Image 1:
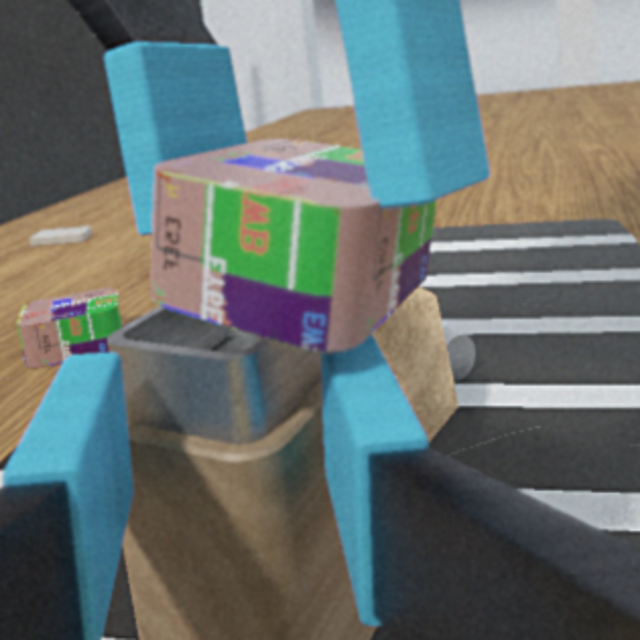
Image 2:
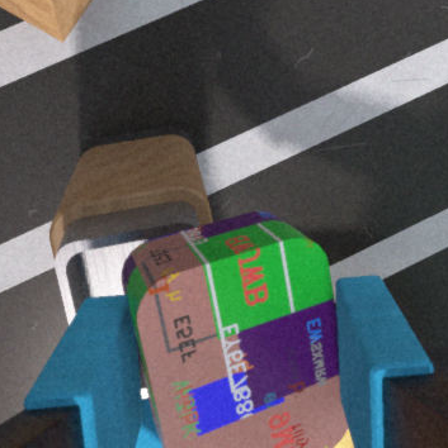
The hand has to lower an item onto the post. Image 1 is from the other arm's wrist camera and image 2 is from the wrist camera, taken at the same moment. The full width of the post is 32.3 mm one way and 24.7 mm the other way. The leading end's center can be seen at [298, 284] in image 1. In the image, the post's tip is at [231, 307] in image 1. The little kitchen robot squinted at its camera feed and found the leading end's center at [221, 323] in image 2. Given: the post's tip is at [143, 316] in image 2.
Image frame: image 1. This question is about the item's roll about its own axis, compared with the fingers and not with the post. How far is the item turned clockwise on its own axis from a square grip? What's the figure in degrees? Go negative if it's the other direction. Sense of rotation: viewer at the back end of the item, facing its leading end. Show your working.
Across its leading end, its midline runs from [211, 262] to [397, 309]
Square in the fingers, that would run from [218, 259] to [392, 313]
So it's rolled about 7° counterclockwise
Final answer: -7
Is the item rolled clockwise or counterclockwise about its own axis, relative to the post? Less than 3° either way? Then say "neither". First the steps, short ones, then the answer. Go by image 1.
Across its leading end, its midline runs from [211, 262] to [397, 309]
Matched to the post, that would run from [212, 261] to [396, 310]
So it's rolled about 1° counterclockwise
Final answer: neither
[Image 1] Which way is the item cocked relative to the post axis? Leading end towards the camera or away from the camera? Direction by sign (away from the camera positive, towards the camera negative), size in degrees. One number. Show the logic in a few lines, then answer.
If it were straight, the item would be seen about 71° from end-on
It's seen about 69° from end-on
Its back end leans 71 - 69 = 2° towards the camera, so its leading end points away from the camera
Final answer: 2
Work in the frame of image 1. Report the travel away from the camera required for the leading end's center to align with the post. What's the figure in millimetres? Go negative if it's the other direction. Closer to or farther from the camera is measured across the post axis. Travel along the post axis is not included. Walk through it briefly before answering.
Image 1: leading end at [298, 284], post at [231, 307]
Image 2: leading end at [221, 323], post at [143, 316]
Let g be the gap along the axis, d the offset away from image 1's camera, and s the offset to the right in image 1
s ≈ 10.0 mm
In image 1 it looks 1.8 mm out along the axis: 0.94 g + 0.34 d - 0.02 s = 1.8
In image 2 it looks 1.7 mm out along the axis: 0.48 g - 0.63 d - 0.61 s = 1.7
Solving: g = 5.2 mm, d = -8.4 mm
Final answer: 8.4
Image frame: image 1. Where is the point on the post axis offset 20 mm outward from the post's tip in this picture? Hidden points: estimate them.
[214, 179]
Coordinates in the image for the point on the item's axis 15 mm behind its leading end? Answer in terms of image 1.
[307, 180]
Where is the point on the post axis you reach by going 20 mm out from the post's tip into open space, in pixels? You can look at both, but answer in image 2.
[141, 385]
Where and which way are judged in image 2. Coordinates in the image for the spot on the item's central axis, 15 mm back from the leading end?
[249, 364]
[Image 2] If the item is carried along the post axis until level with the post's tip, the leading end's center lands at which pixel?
[218, 309]
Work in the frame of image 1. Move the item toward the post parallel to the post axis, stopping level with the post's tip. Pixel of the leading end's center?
[302, 319]
